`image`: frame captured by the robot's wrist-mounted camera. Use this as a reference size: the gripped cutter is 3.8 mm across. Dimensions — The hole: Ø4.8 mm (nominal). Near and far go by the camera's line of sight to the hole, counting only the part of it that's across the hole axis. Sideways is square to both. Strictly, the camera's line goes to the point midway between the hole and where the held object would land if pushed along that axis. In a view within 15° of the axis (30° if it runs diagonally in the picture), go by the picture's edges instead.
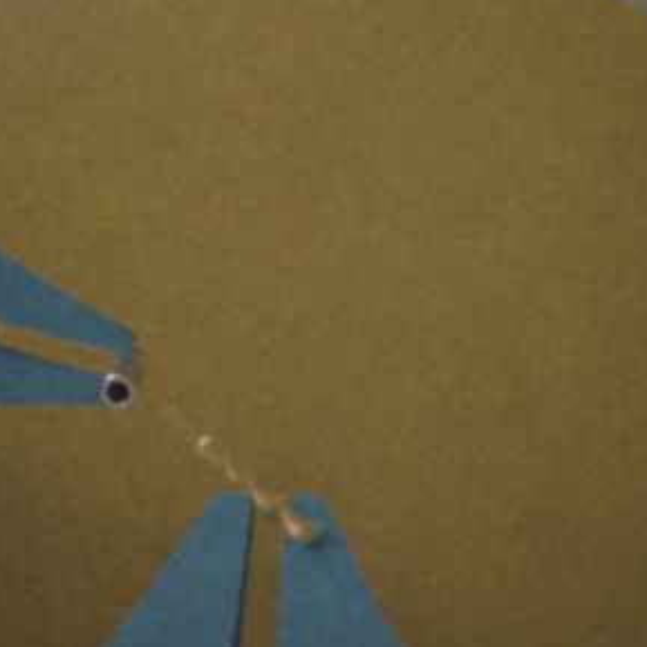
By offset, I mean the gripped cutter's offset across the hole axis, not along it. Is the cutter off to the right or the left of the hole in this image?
The right
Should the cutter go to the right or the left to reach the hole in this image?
The left
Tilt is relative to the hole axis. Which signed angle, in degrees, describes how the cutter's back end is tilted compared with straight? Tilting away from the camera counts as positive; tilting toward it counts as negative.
-14°
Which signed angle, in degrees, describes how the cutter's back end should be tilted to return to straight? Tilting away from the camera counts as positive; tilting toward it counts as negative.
+14°
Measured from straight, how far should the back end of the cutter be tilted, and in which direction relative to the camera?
14°, away from the camera
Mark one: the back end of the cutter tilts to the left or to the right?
right
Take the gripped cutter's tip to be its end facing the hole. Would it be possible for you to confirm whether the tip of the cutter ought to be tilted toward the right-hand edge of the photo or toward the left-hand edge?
It ought to be tilted toward the right-hand edge.
